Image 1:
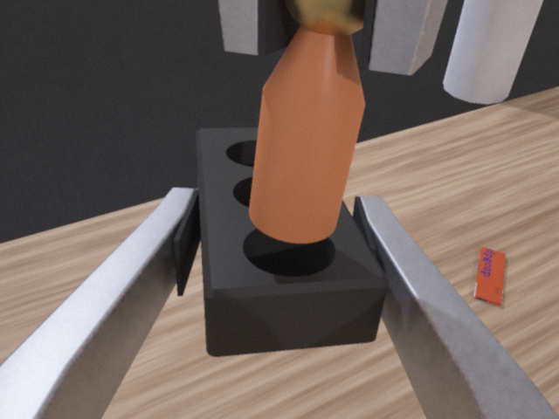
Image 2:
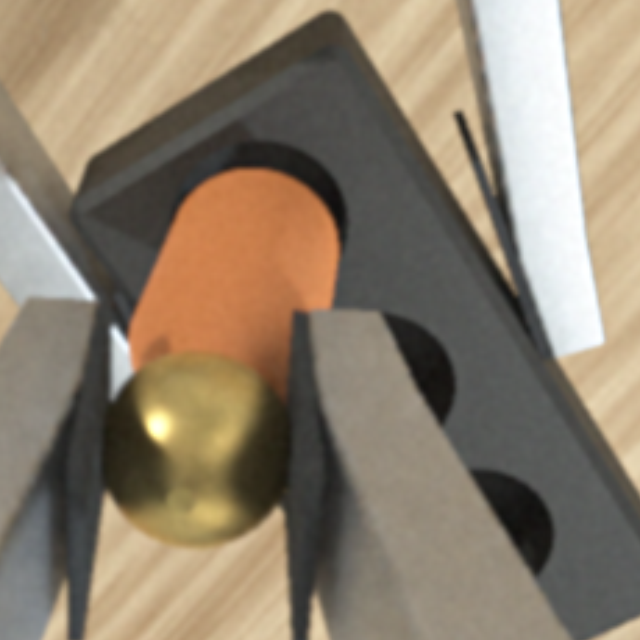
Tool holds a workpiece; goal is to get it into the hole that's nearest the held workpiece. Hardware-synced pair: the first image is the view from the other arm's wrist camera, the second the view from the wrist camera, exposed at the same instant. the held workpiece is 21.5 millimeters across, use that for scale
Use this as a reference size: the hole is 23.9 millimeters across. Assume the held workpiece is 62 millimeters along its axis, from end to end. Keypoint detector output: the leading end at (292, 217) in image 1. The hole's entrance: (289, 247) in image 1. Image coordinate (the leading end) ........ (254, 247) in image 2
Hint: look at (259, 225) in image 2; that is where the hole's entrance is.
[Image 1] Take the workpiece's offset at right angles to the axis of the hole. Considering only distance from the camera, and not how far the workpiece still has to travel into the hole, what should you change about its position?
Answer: Move it farther from the camera
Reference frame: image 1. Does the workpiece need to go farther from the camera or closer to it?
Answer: Farther from the camera, by 0.8 mm.
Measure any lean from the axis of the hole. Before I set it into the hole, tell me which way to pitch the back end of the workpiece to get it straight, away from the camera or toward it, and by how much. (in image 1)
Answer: Away from the camera by 2°
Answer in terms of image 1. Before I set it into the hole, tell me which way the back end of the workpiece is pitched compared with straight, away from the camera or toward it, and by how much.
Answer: Toward the camera by 2°
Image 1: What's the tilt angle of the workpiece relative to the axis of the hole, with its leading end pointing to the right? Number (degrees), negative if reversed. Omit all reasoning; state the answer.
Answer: -4
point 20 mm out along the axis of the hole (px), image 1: (294, 177)
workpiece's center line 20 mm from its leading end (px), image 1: (305, 143)
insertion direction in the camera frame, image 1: [-0.05, 0.86, 0.51]
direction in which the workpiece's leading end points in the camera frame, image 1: [-0.13, 0.83, 0.54]
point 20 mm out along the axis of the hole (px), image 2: (256, 285)
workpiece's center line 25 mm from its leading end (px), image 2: (231, 329)
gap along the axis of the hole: 9.4 mm
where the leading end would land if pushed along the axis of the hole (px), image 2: (256, 220)
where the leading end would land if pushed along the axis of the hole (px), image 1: (290, 249)
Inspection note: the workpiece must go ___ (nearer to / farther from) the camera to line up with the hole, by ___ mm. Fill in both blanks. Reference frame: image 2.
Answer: Farther from, 0.6 mm
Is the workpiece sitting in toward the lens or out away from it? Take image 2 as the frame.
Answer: in
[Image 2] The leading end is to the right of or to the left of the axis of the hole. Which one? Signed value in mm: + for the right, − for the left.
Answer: -0.5
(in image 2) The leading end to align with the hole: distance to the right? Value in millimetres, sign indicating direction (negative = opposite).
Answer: 0.5
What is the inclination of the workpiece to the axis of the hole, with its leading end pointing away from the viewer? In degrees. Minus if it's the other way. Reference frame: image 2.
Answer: 0
